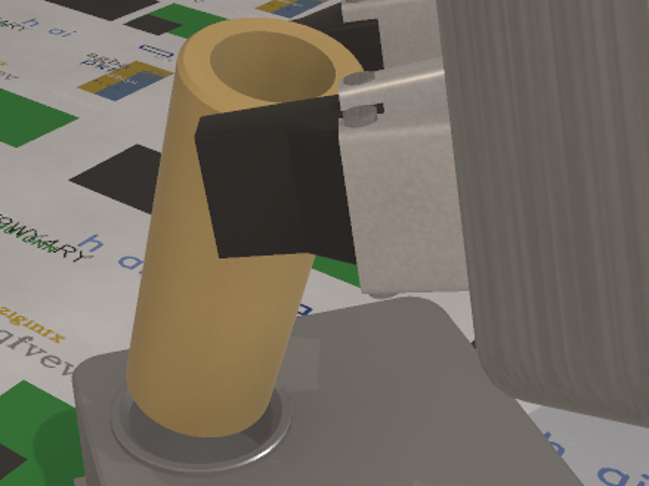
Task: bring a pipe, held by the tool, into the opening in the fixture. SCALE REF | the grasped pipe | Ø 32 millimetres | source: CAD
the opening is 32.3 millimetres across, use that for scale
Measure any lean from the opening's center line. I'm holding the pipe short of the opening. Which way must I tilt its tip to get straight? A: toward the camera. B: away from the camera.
A

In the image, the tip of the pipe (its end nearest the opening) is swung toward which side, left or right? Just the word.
left

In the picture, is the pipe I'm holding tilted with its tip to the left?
Yes
